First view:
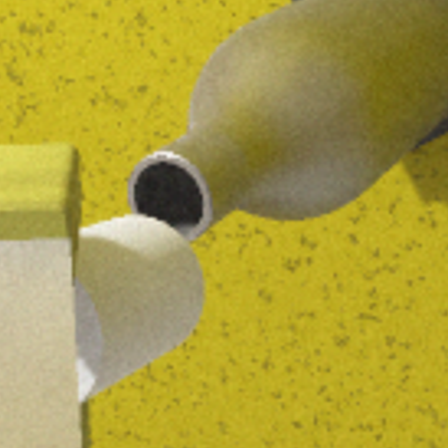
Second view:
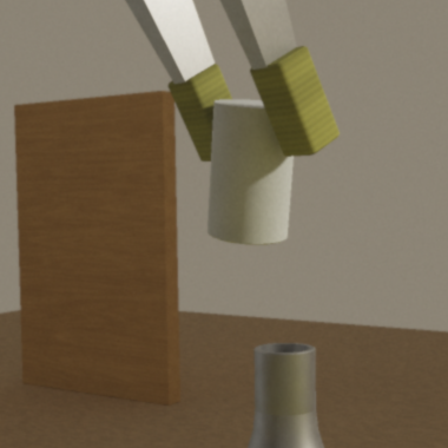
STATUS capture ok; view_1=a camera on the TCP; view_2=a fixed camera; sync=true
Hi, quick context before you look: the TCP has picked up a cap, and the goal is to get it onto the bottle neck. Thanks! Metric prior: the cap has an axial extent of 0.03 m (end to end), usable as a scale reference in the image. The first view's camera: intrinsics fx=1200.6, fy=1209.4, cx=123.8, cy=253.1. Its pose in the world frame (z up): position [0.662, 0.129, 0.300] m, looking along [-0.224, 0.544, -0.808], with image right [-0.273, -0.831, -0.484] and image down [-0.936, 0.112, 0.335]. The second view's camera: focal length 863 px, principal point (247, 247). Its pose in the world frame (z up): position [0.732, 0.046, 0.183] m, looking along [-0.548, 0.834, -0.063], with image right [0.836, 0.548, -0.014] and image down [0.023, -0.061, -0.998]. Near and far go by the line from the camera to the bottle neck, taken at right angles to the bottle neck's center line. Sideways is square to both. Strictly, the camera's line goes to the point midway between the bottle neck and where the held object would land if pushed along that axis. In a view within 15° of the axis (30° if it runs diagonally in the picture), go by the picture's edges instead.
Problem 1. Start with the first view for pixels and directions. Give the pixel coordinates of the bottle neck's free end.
(168, 199)
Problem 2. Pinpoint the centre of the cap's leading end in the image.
(139, 285)
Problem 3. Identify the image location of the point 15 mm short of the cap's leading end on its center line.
(88, 308)
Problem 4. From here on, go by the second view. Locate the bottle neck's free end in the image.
(284, 347)
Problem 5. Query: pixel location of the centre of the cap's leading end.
(247, 234)
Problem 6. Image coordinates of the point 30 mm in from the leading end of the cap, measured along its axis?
(255, 104)
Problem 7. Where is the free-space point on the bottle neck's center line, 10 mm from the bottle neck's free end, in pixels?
(284, 306)
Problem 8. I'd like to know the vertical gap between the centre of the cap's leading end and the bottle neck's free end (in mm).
27.5 mm
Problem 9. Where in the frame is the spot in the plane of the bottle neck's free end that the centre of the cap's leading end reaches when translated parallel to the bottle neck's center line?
(248, 352)
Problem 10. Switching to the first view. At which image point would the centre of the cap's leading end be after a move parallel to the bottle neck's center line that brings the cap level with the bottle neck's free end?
(226, 219)
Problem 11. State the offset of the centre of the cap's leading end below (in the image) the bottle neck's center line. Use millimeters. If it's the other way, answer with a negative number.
7.5
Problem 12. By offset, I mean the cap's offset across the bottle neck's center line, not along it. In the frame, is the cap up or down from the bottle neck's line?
It's down from the line in the frame.
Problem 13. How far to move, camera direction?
6.5 mm away from the camera.
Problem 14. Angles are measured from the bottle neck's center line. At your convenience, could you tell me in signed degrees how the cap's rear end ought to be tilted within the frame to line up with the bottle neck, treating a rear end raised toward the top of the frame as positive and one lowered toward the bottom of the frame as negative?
-6.3°
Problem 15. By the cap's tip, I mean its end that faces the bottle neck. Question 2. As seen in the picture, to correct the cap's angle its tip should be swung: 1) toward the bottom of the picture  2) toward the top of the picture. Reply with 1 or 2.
2
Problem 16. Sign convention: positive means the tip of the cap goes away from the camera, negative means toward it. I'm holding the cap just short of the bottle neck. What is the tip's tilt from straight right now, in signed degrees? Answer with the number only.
10.2
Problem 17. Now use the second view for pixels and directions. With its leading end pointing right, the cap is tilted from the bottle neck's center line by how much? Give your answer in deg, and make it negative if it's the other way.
-4.6
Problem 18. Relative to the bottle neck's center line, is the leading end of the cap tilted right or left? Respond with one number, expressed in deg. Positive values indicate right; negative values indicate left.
-4.6
